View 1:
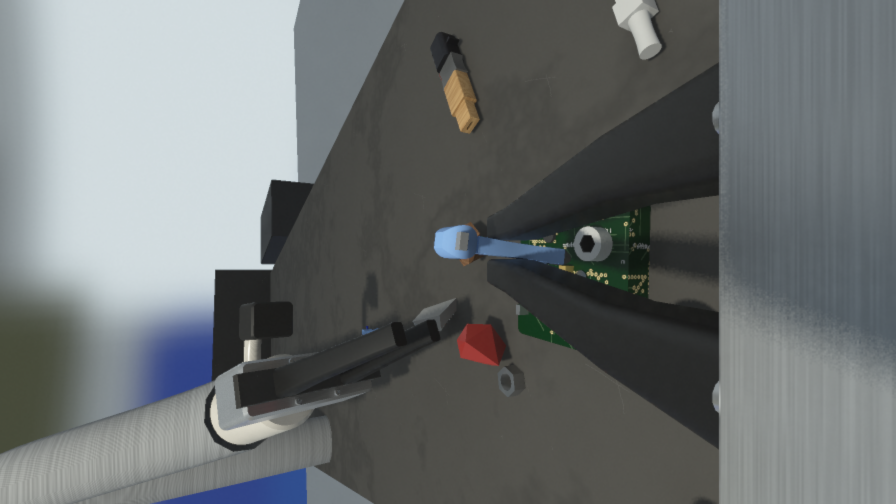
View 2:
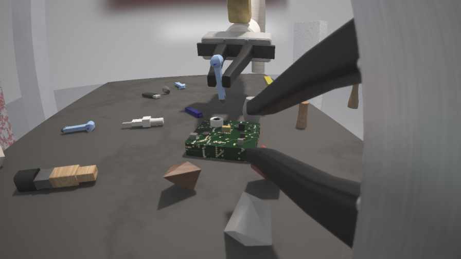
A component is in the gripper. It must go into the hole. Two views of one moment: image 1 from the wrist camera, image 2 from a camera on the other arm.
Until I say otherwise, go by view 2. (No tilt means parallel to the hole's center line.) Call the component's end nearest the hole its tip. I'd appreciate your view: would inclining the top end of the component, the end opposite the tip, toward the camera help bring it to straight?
No

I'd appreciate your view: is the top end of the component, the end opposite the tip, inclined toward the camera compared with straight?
Yes

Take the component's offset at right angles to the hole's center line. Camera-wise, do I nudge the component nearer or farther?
nearer

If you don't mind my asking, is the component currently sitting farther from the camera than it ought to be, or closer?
farther

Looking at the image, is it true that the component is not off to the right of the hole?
No

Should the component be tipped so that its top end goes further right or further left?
right

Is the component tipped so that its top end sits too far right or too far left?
left

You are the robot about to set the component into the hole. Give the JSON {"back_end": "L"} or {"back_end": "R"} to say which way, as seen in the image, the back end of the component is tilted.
{"back_end": "L"}
